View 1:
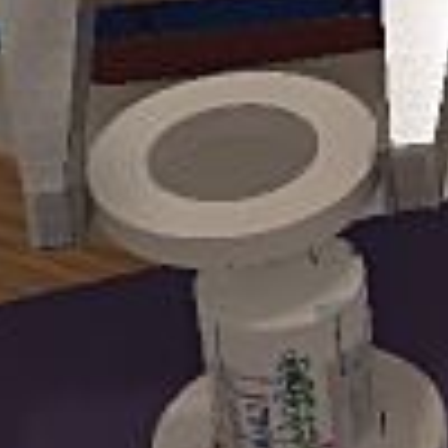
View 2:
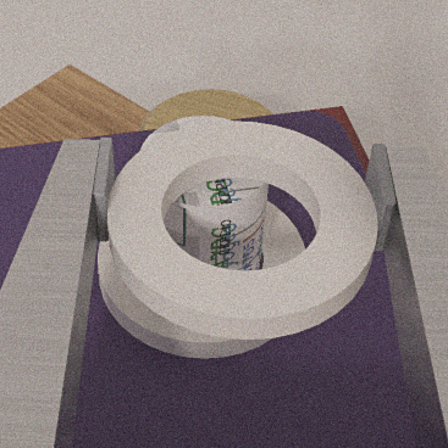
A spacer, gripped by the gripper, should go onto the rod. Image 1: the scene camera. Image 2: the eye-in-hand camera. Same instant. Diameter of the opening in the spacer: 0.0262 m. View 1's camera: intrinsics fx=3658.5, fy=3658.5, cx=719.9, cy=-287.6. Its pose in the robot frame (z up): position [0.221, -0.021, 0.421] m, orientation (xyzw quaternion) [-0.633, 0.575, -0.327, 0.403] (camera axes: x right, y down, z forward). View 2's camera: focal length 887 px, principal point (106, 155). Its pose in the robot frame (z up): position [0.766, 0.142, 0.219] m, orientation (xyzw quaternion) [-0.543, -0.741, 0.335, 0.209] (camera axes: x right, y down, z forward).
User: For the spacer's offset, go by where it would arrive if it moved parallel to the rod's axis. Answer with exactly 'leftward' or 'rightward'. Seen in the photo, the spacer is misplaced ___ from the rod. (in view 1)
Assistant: leftward

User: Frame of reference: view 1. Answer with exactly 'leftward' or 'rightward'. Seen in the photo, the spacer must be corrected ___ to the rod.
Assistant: rightward

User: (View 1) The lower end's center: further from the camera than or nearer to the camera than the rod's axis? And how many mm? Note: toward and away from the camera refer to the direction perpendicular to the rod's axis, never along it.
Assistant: 21.5 mm further

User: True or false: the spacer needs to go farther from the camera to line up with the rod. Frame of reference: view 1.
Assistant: False

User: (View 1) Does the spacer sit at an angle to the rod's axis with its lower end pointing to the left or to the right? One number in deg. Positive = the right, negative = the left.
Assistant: 0
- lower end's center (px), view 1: (237, 183)
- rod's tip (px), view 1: (279, 277)
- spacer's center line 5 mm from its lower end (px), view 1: (233, 155)
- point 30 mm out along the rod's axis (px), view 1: (257, 107)
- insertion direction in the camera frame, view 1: [0.05, 0.89, 0.46]
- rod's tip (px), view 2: (204, 158)
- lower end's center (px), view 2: (238, 231)
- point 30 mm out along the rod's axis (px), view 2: (207, 29)
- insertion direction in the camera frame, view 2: [0.05, 0.72, 0.69]
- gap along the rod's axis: 3.2 mm
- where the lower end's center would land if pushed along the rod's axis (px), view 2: (237, 244)
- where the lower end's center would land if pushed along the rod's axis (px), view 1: (239, 200)

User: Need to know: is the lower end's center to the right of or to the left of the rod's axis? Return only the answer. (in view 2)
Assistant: right

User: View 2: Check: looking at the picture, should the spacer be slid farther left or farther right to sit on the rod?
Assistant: Farther left

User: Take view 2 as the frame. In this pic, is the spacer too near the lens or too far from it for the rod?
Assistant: Too near

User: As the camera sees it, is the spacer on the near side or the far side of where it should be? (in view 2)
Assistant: the near side
